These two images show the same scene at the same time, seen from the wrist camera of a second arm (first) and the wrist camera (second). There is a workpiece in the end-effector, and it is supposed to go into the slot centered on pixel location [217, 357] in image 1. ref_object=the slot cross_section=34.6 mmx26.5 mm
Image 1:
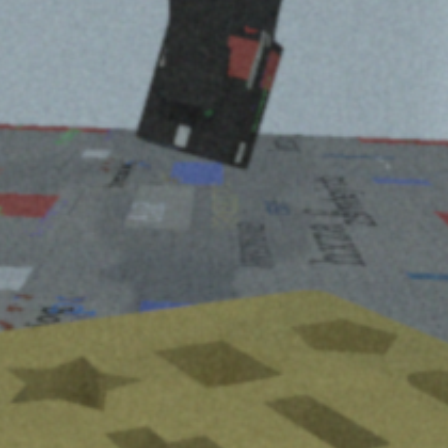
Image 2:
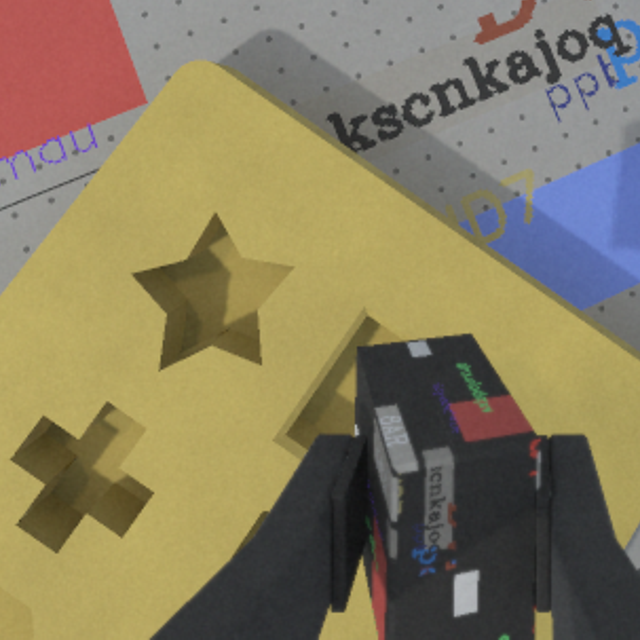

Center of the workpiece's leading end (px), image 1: (191, 154)
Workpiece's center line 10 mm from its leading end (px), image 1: (200, 123)
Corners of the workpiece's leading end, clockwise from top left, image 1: (137, 139), (222, 163), (244, 170), (163, 147)
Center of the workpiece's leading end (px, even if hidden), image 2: (412, 416)
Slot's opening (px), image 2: (368, 406)
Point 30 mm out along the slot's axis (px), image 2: (355, 455)
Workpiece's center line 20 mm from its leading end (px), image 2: (436, 479)
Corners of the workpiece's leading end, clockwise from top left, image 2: (360, 348), (466, 335), (462, 481), (356, 501)
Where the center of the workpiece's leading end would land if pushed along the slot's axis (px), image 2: (421, 335)
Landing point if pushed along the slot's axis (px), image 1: (183, 335)

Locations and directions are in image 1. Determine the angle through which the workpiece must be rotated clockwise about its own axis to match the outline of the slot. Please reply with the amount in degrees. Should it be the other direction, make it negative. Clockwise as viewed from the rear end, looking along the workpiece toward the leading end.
35

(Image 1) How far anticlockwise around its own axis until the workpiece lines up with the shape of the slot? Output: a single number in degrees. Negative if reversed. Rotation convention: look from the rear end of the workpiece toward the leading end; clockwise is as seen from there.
-35

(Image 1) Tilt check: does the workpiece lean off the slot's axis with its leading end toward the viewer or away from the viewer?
Toward

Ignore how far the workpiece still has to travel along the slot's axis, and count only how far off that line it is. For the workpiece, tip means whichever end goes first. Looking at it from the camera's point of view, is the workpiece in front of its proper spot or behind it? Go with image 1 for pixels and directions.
behind

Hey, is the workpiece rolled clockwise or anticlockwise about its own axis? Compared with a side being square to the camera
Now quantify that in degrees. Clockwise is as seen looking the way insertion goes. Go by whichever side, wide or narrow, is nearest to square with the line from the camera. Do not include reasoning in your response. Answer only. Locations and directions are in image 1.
Clockwise, 22°

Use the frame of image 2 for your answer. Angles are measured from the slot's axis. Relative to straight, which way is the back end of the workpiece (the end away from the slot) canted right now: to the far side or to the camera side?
Far side

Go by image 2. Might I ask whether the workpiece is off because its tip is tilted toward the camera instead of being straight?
Yes
